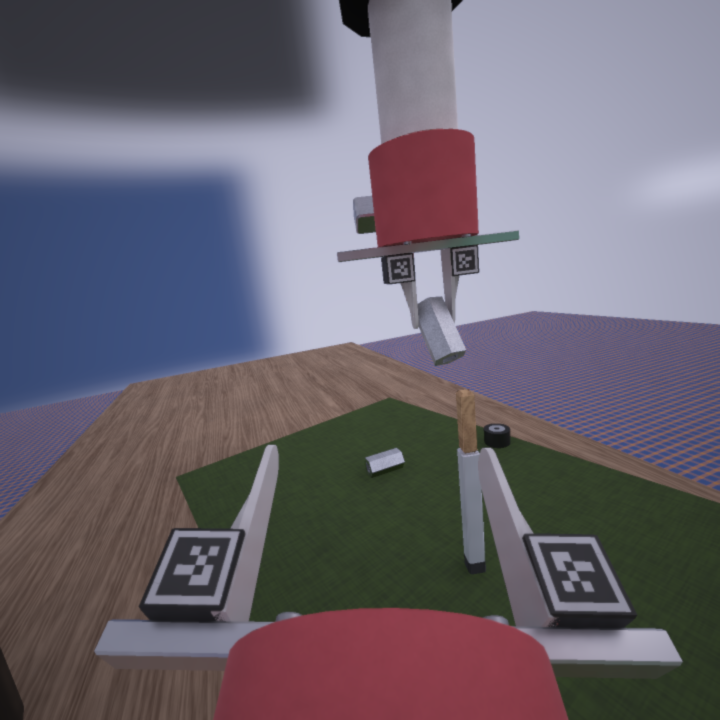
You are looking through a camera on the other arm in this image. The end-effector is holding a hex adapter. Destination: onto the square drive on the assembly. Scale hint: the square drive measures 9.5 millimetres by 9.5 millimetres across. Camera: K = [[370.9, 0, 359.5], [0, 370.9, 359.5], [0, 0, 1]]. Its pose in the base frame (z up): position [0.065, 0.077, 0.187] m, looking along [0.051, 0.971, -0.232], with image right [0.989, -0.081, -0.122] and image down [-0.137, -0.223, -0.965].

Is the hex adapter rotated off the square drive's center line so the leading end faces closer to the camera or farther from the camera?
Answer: closer

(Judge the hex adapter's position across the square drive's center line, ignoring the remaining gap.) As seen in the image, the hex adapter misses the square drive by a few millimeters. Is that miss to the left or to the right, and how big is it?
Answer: To the left, 8 mm

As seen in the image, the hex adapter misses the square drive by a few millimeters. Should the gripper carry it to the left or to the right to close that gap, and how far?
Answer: To the right, 8 mm

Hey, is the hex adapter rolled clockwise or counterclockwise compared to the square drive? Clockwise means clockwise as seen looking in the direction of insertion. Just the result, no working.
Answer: clockwise

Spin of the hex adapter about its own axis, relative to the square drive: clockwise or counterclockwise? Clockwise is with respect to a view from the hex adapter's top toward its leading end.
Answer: clockwise

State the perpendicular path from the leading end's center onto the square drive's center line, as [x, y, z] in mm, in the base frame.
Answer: [8.8, 2.2, 0.0]

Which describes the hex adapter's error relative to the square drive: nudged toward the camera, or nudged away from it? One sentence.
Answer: It's nudged toward the camera.

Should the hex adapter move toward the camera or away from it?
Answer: away

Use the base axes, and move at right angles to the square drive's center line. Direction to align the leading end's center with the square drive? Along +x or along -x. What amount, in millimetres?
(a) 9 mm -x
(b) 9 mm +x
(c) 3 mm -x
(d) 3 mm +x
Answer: b

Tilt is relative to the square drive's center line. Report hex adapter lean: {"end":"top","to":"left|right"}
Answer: {"end":"top","to":"left"}

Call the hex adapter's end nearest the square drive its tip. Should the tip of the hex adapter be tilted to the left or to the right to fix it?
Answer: The tip should be tilted to the left.

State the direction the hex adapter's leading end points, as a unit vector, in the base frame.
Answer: [0.16, -0.54, -0.83]

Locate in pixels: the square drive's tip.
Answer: [464, 391]

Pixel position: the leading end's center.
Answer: [450, 358]

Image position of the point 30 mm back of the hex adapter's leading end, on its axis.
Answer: [432, 317]

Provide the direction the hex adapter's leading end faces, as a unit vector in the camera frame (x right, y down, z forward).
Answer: [0.31, 0.90, -0.32]

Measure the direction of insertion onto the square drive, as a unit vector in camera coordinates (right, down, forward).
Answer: [0.12, 0.97, 0.23]

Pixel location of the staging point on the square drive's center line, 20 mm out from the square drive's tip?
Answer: [462, 361]

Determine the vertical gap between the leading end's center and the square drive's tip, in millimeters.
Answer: 24 mm

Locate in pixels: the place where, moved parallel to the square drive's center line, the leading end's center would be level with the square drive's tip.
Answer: [452, 394]

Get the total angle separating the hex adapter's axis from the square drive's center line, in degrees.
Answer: 34°
